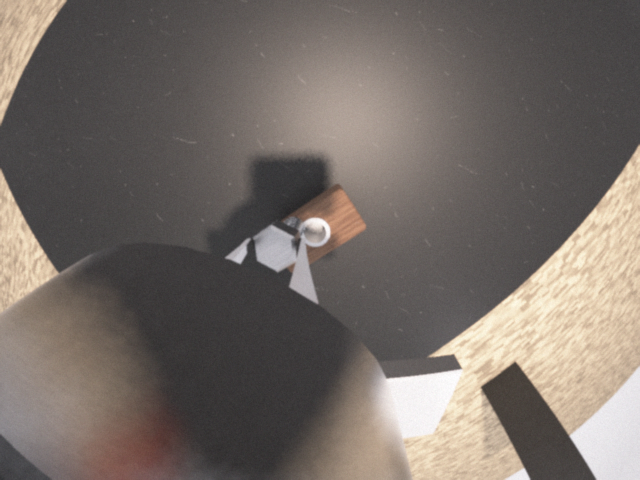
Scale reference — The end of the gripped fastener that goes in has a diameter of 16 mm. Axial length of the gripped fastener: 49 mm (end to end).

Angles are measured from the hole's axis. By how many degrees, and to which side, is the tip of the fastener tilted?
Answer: 8.7° to the right
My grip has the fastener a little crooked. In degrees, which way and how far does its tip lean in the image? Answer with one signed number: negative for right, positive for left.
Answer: -8.7°
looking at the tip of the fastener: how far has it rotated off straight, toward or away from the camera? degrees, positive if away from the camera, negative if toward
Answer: -1.8°
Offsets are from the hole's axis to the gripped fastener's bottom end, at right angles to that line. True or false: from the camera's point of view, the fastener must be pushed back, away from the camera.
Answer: True
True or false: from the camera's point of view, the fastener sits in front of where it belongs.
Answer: True
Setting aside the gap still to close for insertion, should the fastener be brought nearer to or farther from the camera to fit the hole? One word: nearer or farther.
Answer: farther
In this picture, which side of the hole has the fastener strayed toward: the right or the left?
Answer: It has strayed toward the left.
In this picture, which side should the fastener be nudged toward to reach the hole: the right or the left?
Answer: It should be nudged toward the right.
